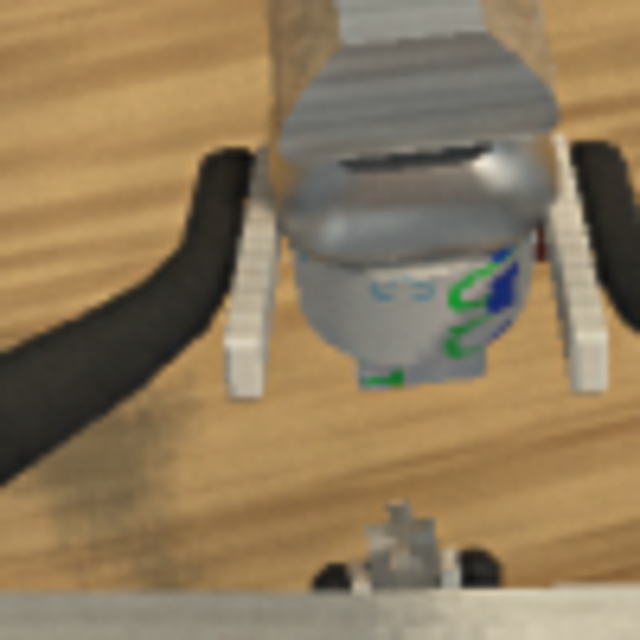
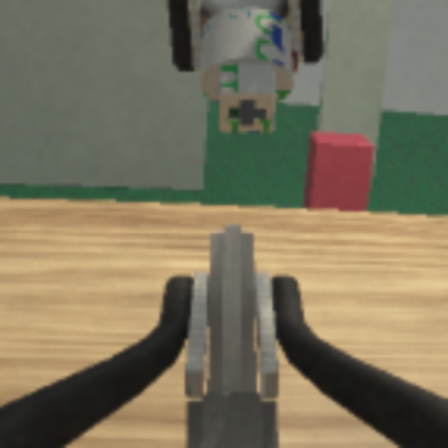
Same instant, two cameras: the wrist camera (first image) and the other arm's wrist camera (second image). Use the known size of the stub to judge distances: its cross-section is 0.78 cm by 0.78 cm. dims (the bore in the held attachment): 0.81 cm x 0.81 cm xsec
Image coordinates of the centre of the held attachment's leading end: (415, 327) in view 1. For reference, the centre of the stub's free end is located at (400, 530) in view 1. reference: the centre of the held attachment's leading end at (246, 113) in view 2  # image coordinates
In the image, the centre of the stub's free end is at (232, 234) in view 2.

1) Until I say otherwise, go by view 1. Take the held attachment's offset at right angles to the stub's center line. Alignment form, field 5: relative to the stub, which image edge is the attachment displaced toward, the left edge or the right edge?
Right edge
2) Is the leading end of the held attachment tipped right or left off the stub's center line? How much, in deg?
left, 0.5 degrees
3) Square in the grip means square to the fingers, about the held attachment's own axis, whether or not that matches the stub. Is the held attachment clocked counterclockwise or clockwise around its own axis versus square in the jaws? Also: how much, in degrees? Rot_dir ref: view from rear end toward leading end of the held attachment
counterclockwise, 5.9 degrees
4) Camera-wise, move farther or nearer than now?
Nearer
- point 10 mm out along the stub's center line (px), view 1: (398, 503)
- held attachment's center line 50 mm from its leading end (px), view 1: (409, 33)
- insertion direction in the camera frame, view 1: [0.03, 0.48, 0.88]
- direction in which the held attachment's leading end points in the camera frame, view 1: [0.02, 0.48, 0.88]
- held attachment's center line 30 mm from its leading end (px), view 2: (246, 26)
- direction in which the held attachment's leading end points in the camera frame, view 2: [-0.01, 0.84, -0.55]
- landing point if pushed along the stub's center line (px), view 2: (249, 258)
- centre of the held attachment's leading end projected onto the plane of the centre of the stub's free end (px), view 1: (420, 463)
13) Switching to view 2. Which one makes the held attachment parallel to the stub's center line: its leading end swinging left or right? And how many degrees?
right, 0.5 degrees
